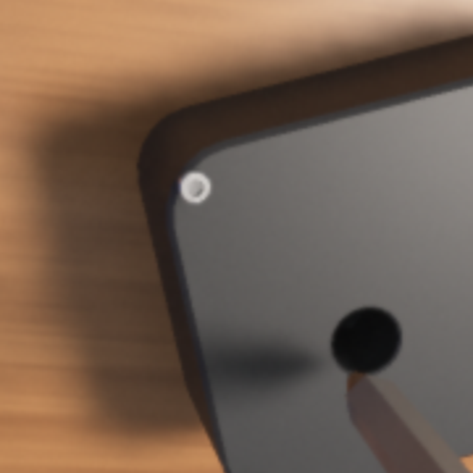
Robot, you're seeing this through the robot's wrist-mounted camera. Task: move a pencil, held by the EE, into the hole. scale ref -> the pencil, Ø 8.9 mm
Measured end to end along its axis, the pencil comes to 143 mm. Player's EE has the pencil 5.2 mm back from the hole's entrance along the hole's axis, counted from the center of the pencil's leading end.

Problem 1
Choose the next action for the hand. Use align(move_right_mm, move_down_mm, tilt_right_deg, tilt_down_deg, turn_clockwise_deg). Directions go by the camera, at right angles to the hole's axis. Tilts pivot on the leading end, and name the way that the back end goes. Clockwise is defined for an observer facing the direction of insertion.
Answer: align(4.2, -3.5, 3, 2, 0)
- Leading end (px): (350, 373)
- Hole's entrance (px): (366, 342)
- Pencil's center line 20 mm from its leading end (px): (382, 415)
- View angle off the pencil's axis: 24°
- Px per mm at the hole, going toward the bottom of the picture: 5.6
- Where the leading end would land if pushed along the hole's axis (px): (341, 362)
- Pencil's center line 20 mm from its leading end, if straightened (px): (389, 420)
